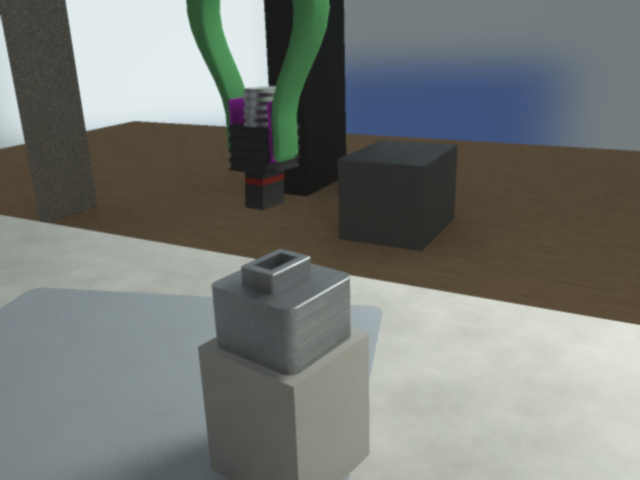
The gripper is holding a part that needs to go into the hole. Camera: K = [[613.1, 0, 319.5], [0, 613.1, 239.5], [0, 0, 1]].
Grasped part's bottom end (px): (264, 205)
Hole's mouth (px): (276, 261)
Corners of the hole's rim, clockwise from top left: (253, 265), (280, 252), (298, 257), (270, 270)
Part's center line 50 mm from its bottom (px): (265, 90)
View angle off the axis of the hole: 68.6°
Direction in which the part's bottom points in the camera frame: [-0.03, 0.96, 0.29]
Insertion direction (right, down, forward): [0.03, 0.94, 0.34]
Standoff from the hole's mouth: 29 mm
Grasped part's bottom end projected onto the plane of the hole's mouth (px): (268, 264)

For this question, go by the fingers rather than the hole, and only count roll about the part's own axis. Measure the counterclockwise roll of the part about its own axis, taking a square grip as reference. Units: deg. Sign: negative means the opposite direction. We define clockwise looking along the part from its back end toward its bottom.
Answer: +10.0

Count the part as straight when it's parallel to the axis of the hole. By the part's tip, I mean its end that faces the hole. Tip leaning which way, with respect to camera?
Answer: Toward the camera.

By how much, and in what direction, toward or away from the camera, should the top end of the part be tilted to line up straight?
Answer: 2.4° toward the camera

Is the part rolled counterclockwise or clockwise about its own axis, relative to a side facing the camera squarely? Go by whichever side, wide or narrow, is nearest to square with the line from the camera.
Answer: Clockwise

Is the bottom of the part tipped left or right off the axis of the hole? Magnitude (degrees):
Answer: Left, 3.5°

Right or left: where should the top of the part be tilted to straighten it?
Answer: left
